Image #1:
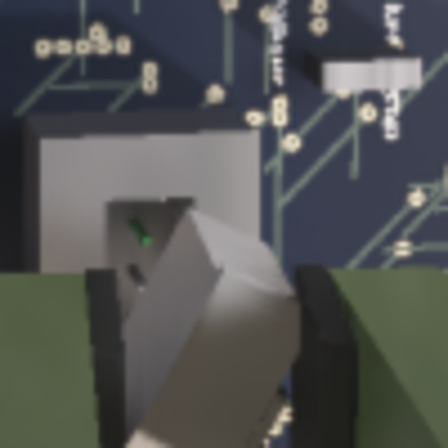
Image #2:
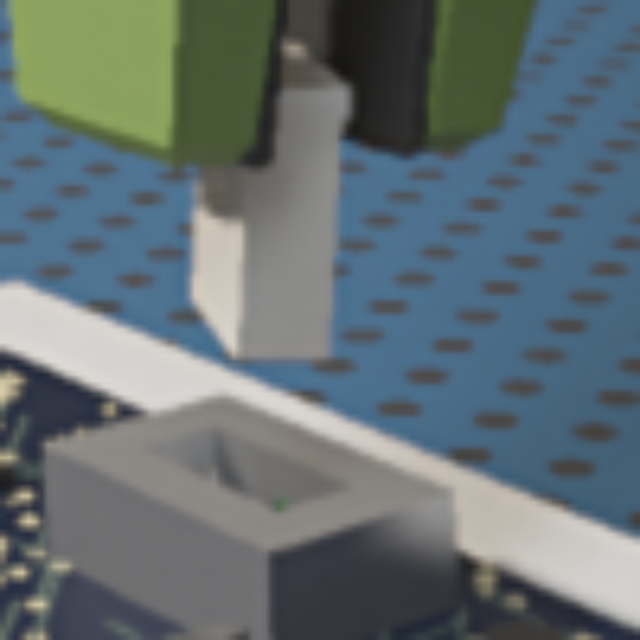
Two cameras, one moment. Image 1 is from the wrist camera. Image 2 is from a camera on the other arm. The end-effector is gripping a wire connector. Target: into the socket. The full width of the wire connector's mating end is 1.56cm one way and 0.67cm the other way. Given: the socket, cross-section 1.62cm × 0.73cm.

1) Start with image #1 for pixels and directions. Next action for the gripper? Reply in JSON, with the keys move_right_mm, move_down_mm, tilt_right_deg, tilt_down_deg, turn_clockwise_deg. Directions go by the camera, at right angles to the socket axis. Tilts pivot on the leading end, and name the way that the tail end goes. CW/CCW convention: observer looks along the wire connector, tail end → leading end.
{"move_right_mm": -0.1, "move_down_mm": 1.9, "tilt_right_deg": 5, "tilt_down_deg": 0, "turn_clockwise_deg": -27}

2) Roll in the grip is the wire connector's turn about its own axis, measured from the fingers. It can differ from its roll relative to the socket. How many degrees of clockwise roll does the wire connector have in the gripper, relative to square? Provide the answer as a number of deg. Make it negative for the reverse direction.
27

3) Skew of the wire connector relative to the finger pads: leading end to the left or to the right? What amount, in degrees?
left, 3°
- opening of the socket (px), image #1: (149, 296)
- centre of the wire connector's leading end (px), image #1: (178, 314)
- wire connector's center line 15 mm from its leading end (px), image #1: (202, 378)
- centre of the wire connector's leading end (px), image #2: (258, 331)
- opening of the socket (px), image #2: (245, 467)
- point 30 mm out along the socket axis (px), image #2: (238, 77)
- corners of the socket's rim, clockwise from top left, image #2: (139, 447), (214, 425), (354, 487), (278, 511)
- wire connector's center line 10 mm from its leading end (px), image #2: (265, 198)
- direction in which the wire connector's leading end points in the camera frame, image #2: [-0.04, 0.99, 0.15]
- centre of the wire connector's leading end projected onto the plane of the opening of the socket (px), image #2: (260, 474)
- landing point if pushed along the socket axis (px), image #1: (150, 273)

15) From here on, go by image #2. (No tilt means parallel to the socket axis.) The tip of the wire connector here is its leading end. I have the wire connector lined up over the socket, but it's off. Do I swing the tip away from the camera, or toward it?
Away from the camera.

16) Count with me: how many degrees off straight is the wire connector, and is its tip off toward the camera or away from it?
3 degrees, toward the camera.
